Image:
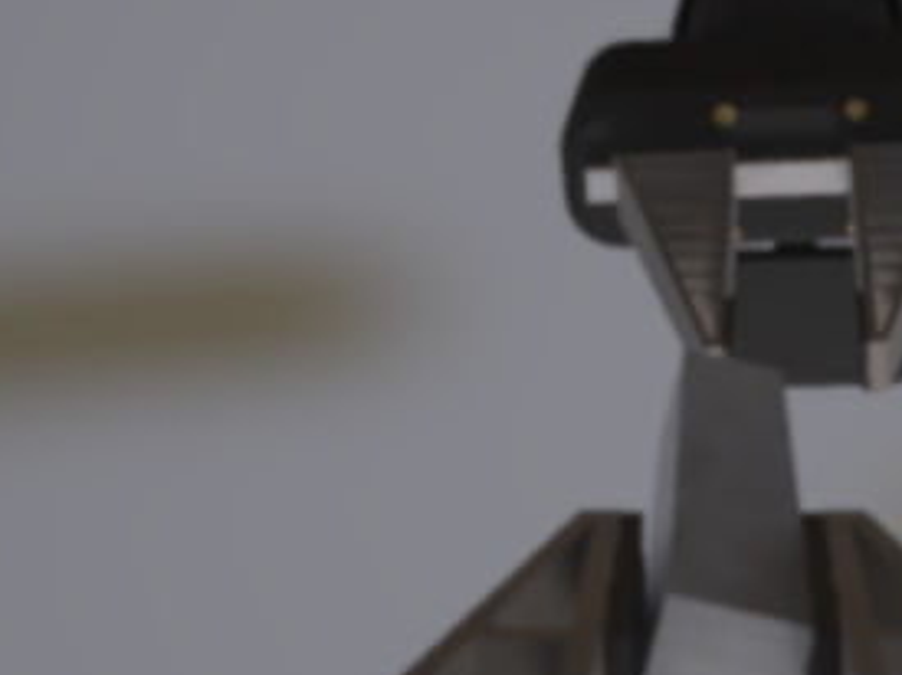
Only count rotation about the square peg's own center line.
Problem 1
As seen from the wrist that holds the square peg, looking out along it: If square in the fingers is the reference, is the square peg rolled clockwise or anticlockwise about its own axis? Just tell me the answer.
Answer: clockwise
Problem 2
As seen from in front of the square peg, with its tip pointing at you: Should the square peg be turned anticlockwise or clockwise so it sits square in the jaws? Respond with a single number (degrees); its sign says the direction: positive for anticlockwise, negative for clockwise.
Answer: -14
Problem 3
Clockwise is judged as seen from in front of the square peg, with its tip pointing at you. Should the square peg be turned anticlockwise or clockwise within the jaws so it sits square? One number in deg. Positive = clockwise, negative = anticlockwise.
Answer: +14
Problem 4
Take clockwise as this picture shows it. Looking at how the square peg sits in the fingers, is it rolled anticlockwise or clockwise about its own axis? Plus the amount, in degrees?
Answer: 14° clockwise
